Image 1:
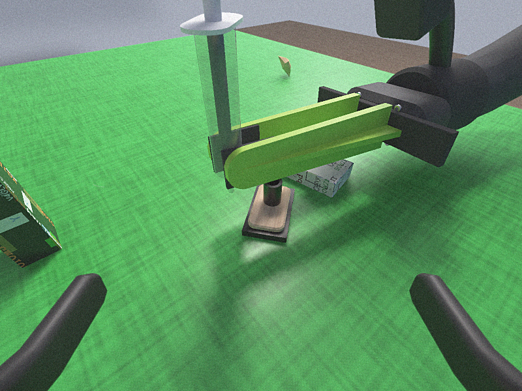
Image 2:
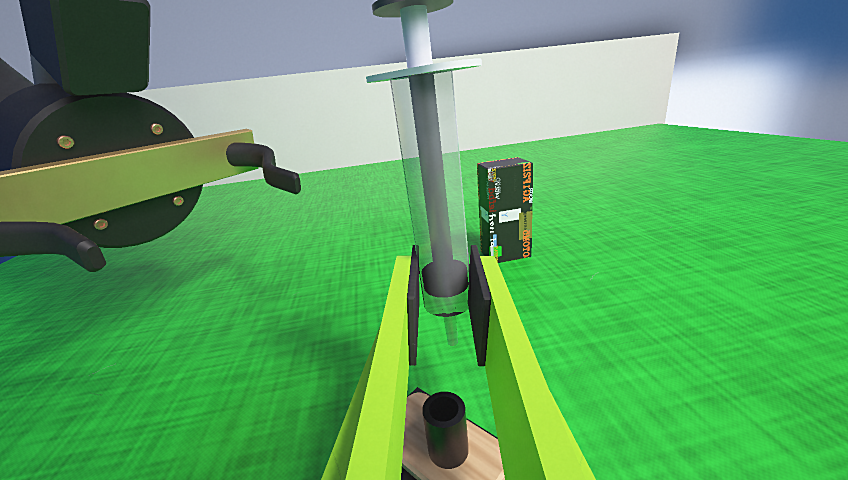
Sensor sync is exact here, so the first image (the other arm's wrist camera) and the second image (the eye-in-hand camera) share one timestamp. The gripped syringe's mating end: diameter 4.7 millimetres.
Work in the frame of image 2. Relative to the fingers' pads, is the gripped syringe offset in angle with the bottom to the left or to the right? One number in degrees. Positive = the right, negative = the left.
+7
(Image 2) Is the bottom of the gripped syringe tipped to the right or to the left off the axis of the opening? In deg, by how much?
Right, 1°
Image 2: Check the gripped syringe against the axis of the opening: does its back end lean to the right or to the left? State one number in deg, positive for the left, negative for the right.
+1
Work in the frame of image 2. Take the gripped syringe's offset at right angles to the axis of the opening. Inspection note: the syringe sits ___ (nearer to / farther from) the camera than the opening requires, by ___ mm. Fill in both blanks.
Farther from, 28.0 mm
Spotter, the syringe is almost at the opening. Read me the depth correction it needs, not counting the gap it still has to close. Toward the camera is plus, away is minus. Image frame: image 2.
+28.0 mm
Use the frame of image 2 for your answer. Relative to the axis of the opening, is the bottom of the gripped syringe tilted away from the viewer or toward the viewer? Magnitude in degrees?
0°
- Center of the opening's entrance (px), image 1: (272, 181)
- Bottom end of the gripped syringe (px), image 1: (231, 191)
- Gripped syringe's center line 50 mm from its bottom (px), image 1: (223, 117)
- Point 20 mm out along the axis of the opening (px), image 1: (273, 156)
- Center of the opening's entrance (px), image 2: (443, 408)
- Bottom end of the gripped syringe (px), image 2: (452, 342)
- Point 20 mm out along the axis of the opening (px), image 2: (437, 354)
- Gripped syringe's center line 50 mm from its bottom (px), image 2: (437, 213)
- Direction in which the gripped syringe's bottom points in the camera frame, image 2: [0.13, 0.91, 0.40]
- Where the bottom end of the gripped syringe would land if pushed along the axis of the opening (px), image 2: (452, 342)
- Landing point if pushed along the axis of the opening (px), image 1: (231, 191)
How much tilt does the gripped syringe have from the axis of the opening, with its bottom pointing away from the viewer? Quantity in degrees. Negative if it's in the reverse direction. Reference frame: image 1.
+1
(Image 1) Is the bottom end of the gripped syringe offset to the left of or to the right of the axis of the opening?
Left
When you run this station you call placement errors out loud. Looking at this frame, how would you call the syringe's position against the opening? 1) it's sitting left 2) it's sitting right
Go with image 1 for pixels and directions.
1
